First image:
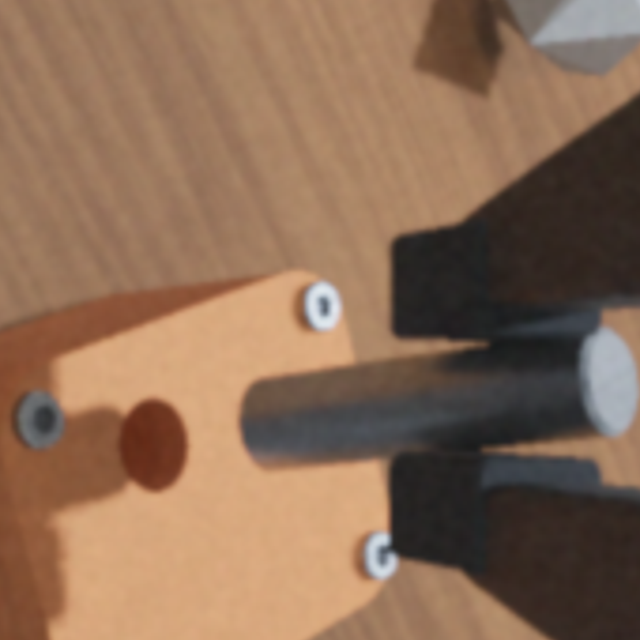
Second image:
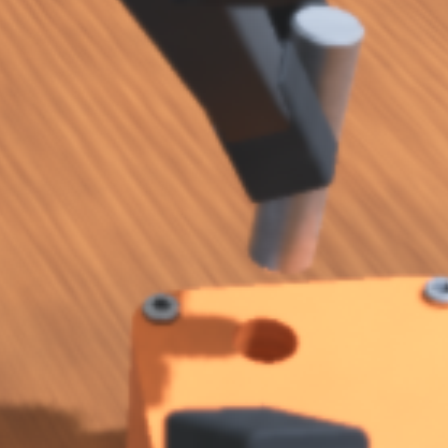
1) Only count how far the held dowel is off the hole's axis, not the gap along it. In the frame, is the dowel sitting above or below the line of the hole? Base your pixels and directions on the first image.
Above
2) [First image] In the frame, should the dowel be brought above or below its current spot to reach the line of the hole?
Below
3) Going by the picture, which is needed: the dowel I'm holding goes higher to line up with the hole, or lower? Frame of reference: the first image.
lower
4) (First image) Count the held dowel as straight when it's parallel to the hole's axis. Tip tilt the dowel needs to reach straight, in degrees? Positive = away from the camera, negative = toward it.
+4.5°
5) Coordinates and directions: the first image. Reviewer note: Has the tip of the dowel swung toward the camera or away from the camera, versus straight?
The tip has swung 4.5° toward the camera.
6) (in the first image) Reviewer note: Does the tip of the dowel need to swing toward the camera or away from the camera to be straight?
The tip needs to swing 4.5° away from the camera.
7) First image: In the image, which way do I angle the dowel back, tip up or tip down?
Tip up
